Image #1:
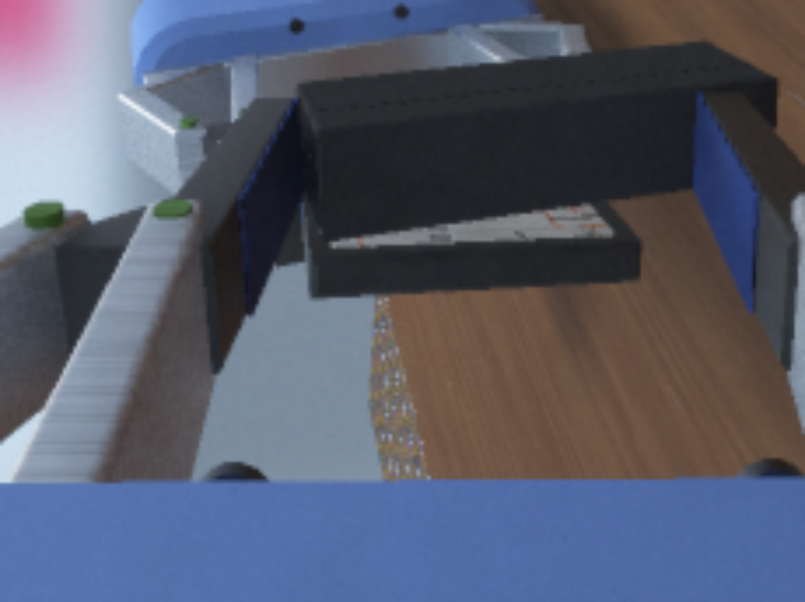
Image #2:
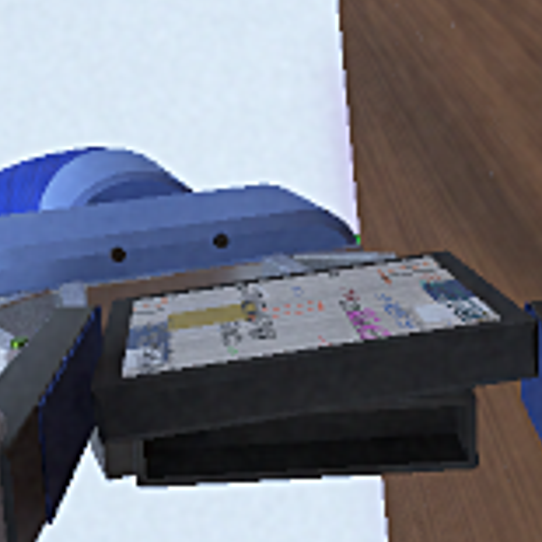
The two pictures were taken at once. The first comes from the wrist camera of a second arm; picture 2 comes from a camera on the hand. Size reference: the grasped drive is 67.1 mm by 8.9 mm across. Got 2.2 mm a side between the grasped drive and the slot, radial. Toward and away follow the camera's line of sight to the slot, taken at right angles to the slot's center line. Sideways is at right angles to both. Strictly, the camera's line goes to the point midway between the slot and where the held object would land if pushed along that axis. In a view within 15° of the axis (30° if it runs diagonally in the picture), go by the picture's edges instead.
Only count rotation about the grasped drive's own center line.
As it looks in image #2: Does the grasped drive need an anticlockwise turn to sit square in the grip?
no
